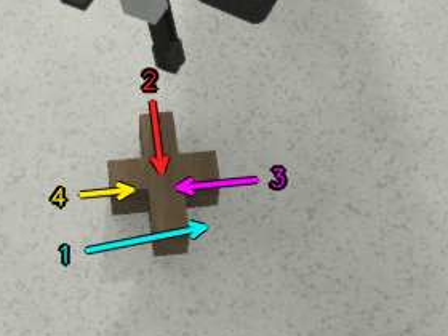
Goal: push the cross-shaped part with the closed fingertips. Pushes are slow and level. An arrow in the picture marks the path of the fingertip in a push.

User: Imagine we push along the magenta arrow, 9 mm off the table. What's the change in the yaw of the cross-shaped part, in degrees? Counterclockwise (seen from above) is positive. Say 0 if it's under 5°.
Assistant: 0

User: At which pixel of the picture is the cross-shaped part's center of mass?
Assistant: (163, 183)

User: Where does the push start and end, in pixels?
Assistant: From (255, 180) to (178, 187)
